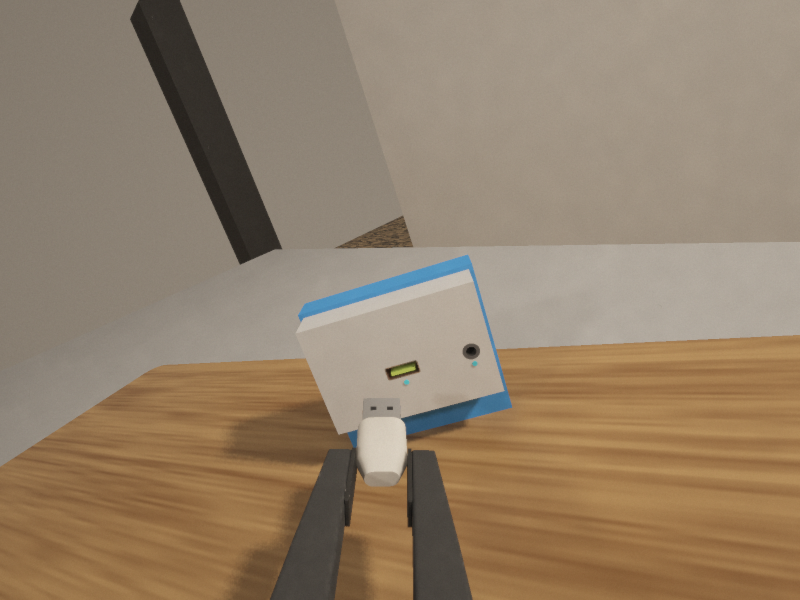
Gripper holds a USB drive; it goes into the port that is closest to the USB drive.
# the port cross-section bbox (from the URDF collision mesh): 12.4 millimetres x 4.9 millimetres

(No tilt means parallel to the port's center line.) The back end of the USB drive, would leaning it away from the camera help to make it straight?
No

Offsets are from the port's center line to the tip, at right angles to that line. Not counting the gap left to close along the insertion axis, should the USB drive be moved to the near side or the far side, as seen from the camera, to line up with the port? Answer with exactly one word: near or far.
far

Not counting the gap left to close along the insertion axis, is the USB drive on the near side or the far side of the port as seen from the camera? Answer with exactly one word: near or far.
near

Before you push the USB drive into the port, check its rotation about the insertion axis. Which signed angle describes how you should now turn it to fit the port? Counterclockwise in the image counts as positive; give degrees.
+18°

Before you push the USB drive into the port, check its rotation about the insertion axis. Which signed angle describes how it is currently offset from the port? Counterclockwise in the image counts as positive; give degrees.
-18°

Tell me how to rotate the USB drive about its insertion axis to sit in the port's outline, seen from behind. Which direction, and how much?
Counterclockwise, 18 degrees

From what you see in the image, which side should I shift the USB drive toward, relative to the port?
The right

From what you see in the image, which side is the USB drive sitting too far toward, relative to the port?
The left

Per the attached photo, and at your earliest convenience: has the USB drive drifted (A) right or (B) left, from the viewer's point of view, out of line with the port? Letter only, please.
B

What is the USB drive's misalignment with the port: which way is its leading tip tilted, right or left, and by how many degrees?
Left, 4 degrees

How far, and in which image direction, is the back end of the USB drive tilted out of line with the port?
4° to the right
